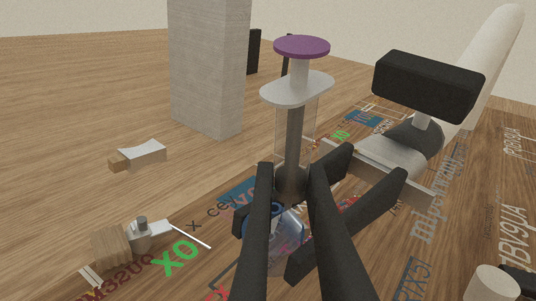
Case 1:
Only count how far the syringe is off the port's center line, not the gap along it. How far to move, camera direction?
1.1 mm away from the camera.
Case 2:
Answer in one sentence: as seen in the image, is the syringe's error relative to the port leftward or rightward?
Its error is rightward.
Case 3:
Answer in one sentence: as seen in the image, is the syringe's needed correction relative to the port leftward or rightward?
Its needed correction is leftward.
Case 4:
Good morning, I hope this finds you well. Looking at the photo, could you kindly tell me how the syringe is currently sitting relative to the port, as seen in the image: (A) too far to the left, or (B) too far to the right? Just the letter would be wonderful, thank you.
B
